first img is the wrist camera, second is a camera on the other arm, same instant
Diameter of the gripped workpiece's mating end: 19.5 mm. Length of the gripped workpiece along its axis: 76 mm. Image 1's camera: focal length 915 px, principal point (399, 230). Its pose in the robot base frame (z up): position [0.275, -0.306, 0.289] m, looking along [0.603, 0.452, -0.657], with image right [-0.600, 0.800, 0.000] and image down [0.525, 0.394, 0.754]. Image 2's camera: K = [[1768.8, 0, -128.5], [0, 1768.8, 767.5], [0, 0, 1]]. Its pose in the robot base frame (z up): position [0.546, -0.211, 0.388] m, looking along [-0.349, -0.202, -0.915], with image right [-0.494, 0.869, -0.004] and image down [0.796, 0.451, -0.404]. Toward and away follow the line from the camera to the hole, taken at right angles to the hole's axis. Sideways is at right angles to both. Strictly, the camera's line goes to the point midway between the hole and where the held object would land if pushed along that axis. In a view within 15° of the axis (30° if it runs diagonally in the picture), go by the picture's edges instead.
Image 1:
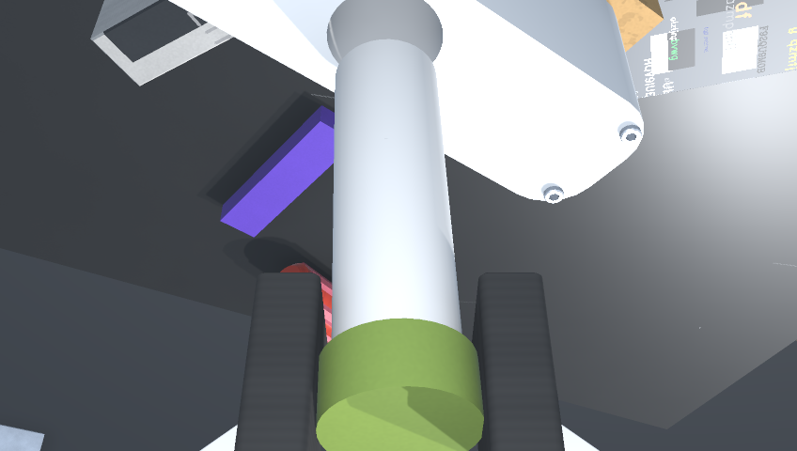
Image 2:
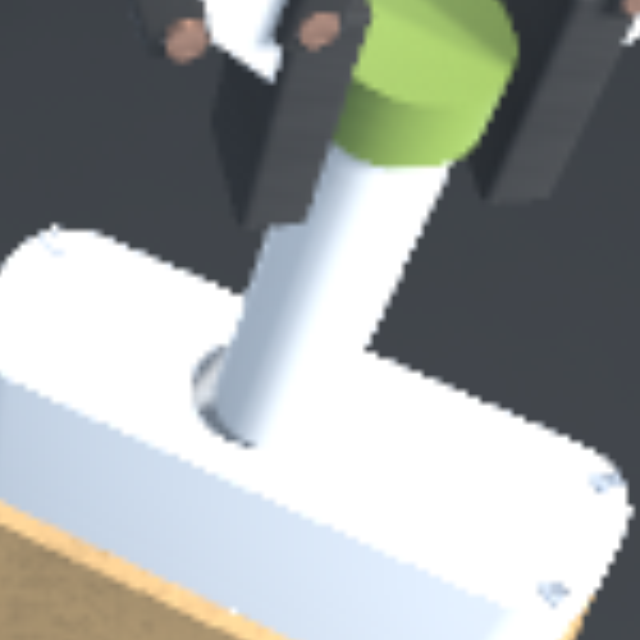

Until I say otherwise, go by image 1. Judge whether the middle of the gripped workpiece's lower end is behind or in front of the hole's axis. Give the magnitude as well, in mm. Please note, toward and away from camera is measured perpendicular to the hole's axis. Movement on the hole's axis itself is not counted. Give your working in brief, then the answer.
Image 1: tip at (385, 77), hole at (385, 37)
Image 2: tip at (272, 403), hole at (258, 392)
Let g be the gap along the axis, d the offset away from image 1's camera, and s the offset to the right in image 1
s ≈ 0.3 mm
In image 1 it looks 7.5 mm out along the axis: 0.6 g + 0.8 d = 7.5
In image 2 it looks -1.0 mm out along the axis: 0.61 g - 0.72 d + 0.34 s = -1.0
Solving: g = 4.9 mm, d = 5.7 mm
So: 5.7 mm behind
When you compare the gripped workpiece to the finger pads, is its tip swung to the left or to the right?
Left
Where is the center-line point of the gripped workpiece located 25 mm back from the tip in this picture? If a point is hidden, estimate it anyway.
(389, 169)
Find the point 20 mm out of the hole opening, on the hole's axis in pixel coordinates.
(383, 106)
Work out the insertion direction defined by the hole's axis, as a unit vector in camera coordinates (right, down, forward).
[0.00, -0.75, 0.66]
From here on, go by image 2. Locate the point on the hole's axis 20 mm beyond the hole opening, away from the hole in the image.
(283, 315)
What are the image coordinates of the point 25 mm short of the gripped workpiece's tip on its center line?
(313, 303)
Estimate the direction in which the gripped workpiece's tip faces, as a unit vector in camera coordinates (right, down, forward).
[-0.03, 0.41, 0.91]
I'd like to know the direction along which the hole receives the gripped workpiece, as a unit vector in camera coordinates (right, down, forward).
[0.00, 0.40, 0.91]
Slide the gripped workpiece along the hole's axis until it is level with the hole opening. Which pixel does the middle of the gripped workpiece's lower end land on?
(266, 421)
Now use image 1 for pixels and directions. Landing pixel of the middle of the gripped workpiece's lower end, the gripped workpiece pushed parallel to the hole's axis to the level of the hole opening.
(386, 61)
